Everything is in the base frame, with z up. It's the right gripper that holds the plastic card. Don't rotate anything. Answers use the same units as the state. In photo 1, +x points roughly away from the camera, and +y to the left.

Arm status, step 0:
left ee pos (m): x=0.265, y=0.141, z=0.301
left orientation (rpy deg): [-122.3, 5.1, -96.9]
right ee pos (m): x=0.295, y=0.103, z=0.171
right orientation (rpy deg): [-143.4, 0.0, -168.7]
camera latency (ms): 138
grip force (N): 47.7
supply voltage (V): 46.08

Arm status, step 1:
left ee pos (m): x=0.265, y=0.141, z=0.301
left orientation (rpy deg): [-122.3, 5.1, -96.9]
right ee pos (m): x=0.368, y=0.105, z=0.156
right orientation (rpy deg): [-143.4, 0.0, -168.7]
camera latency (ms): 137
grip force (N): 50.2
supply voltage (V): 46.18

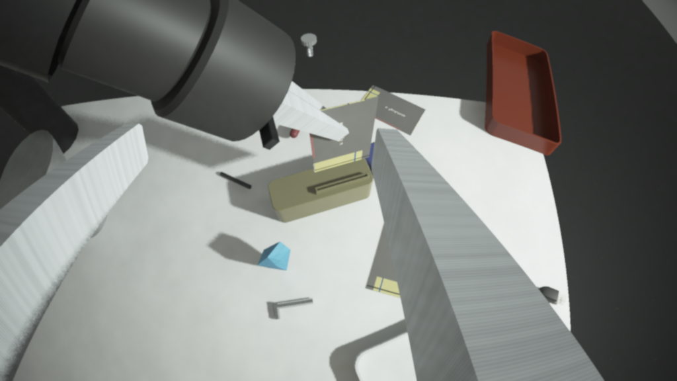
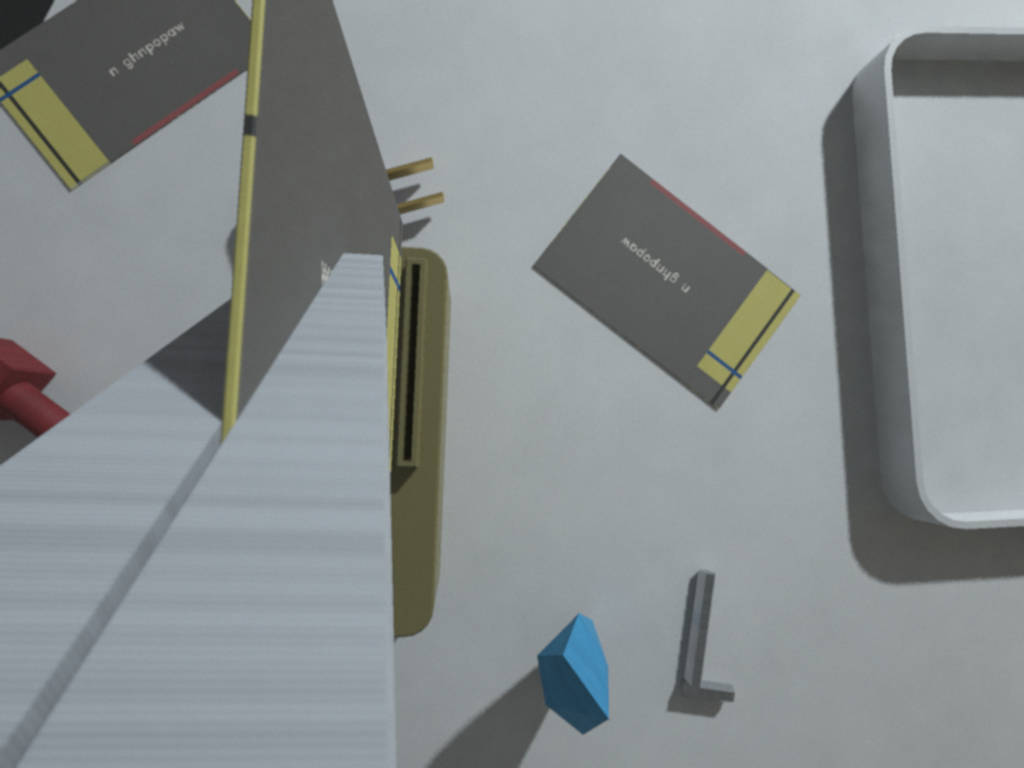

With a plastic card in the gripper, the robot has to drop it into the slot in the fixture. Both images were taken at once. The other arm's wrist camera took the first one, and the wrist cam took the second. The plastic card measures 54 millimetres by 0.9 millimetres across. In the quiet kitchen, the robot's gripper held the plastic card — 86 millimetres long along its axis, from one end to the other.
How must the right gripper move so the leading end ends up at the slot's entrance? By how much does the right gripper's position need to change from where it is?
x=0.000, y=-0.001, z=-0.038
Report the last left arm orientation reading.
[-122.3, 5.1, -96.9]
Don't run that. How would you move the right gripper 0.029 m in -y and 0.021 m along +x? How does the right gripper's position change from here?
x=0.021, y=-0.029, z=0.000
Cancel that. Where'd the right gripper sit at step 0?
x=0.295, y=0.103, z=0.171
